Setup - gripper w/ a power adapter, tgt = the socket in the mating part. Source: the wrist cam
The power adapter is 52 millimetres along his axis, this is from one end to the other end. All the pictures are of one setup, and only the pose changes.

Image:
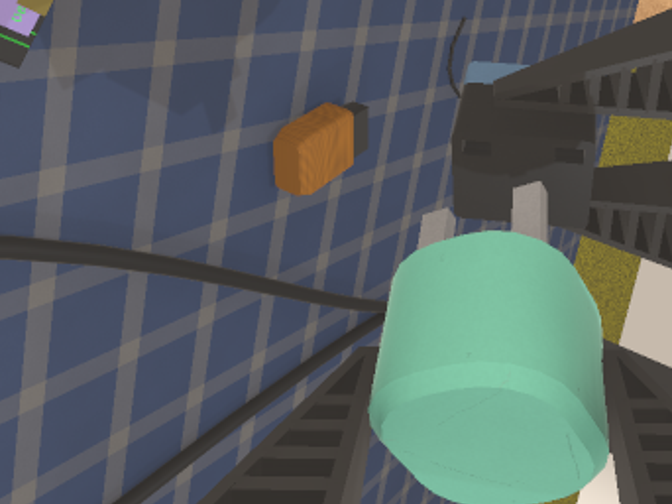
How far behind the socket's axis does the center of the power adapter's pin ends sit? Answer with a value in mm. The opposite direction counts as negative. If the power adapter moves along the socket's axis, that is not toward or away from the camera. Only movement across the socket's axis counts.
-1.3
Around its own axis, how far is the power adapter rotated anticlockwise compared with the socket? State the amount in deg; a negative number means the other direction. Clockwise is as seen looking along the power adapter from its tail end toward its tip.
25
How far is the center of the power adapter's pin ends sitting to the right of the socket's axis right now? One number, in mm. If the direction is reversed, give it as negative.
-3.1
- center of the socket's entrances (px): [521, 181]

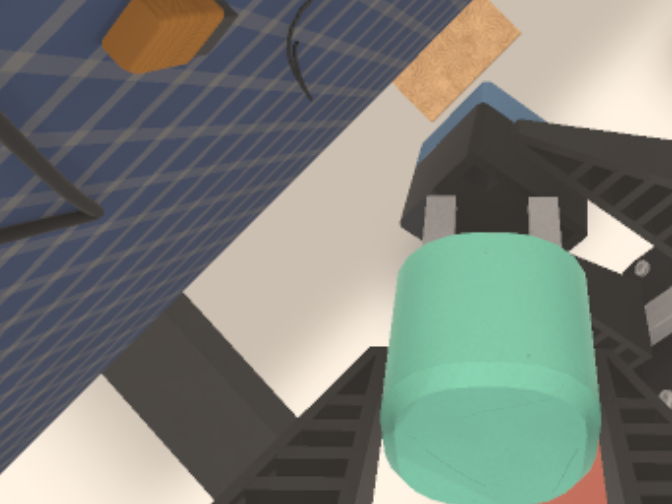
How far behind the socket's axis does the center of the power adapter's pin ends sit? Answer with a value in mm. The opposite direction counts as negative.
0.0
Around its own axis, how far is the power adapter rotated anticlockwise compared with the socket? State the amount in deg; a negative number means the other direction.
38
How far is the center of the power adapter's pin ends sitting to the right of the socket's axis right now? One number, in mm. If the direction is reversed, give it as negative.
-0.1
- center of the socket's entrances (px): [492, 228]

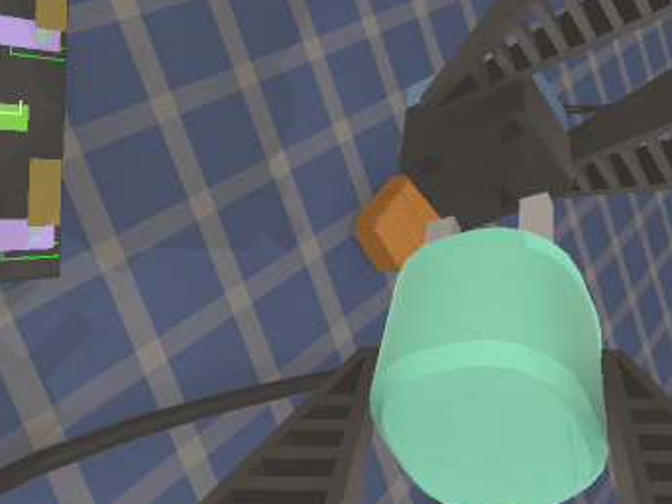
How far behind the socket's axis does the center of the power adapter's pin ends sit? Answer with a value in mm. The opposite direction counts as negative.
6.0
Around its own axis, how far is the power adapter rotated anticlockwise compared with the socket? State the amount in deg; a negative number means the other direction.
-8
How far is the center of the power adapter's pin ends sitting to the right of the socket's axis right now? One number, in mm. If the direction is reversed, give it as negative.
4.3
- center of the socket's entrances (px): [486, 175]

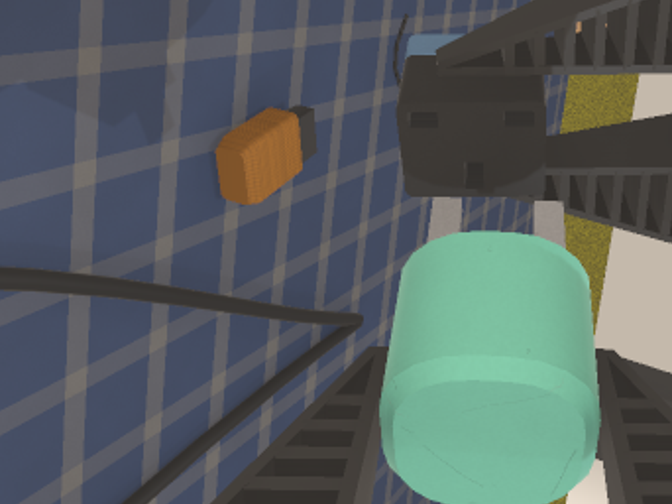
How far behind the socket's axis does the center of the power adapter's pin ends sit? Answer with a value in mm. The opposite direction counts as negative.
11.0
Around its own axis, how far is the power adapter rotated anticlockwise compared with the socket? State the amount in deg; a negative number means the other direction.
-2
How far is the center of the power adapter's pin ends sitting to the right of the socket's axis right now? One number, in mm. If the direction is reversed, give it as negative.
6.3
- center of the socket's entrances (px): [472, 151]
